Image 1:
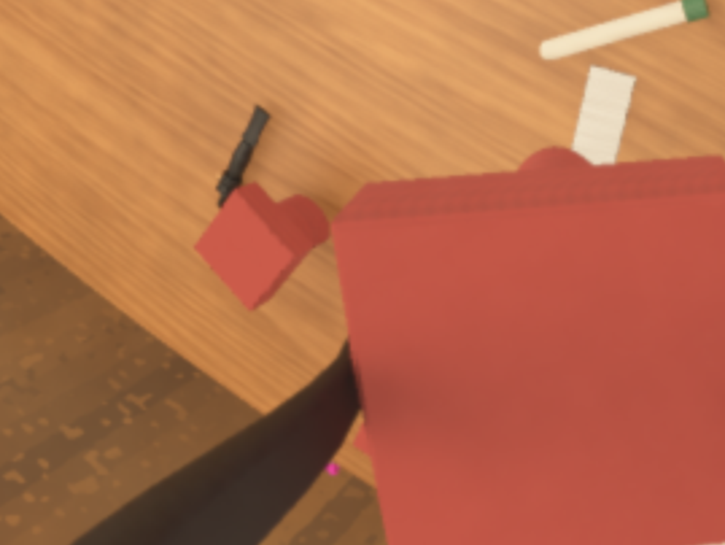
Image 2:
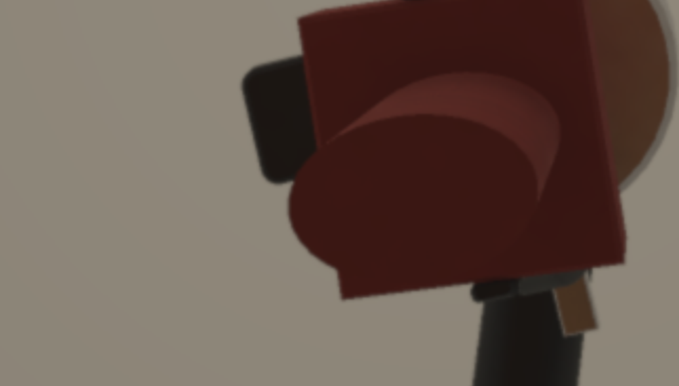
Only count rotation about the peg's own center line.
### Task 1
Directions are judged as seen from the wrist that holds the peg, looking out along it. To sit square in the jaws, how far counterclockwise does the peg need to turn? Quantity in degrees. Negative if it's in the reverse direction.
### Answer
-4.8
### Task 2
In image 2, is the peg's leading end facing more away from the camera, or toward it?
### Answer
toward
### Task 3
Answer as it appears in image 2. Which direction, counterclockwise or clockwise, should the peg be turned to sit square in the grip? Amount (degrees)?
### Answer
counterclockwise, 4.8°
